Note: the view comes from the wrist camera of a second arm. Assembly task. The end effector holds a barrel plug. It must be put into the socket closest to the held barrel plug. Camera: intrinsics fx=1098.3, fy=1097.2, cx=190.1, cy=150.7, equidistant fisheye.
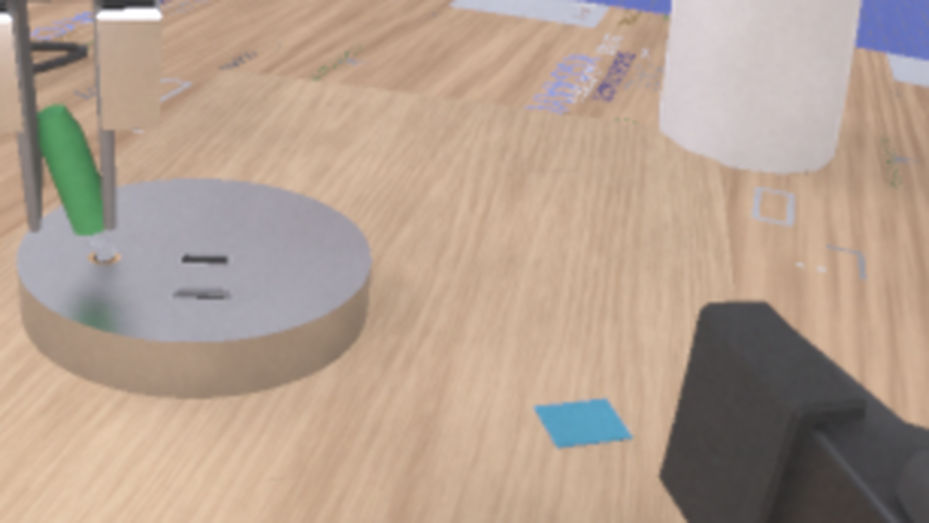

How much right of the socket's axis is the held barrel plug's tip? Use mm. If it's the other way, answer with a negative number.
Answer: +0.9
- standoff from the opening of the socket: 1.5 mm
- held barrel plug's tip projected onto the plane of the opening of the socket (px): (107, 262)

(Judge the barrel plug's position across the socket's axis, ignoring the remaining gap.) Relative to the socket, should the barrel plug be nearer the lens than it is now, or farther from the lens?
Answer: Farther

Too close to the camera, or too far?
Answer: Too close.
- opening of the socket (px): (104, 257)
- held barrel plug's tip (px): (107, 257)
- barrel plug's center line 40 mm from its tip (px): (57, 127)

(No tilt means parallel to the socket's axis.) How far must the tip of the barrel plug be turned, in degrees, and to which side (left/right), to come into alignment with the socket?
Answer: 16 degrees, left

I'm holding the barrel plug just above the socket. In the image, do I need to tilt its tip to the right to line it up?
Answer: No
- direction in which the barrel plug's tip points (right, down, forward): [0.28, 0.85, 0.44]
